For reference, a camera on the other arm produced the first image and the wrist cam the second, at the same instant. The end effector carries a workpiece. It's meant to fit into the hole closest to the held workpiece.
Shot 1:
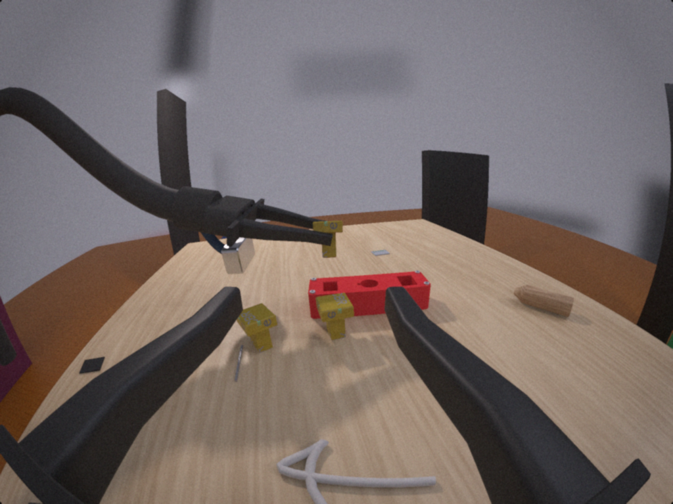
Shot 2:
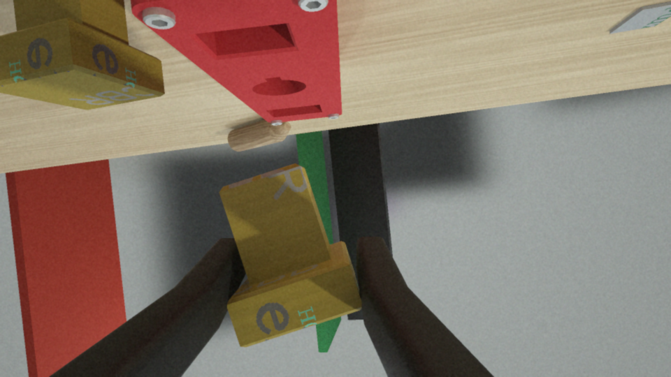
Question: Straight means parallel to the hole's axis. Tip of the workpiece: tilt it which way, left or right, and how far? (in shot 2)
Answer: 12° to the right
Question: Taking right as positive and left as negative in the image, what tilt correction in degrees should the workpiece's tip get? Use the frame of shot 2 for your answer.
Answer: 12°
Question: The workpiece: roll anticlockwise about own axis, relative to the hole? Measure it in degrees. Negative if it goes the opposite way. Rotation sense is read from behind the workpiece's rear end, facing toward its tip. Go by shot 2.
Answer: -2
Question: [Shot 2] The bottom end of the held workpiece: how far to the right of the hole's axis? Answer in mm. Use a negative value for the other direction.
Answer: 0.4
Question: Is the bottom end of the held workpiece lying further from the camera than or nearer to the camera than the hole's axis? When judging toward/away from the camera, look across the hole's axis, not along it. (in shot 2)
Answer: further
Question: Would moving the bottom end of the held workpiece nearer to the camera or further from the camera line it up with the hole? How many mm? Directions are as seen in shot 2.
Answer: 1.6 mm nearer
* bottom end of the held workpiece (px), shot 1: (329, 256)
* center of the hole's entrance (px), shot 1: (330, 286)
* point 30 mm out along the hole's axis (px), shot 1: (328, 263)
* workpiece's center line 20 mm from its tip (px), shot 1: (329, 239)
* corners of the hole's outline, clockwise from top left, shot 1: (323, 282), (337, 281), (337, 290), (323, 291)
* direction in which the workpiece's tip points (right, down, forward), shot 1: [0.04, 0.99, 0.11]
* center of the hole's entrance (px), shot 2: (248, 43)
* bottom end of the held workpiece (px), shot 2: (263, 175)
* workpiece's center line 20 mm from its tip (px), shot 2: (284, 239)
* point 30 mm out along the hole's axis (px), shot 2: (259, 145)
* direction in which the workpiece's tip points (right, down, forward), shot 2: [-0.31, -0.95, -0.02]
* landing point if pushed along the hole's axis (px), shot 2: (250, 45)
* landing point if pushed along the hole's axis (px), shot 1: (331, 285)
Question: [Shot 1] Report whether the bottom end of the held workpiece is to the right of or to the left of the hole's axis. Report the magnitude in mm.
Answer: 1.7 mm right
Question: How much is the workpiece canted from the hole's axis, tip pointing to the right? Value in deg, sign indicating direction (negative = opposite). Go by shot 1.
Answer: -1
